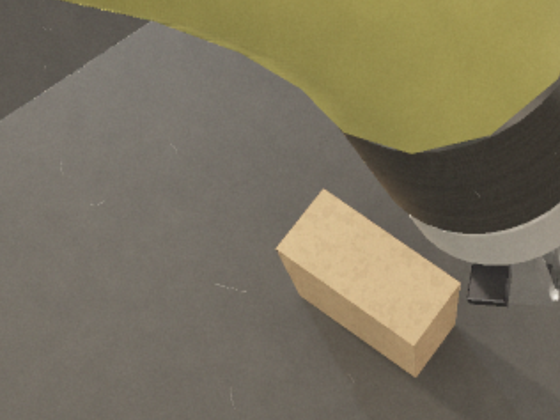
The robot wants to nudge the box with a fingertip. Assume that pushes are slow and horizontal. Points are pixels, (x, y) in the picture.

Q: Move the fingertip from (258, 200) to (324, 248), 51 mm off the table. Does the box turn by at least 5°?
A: No.
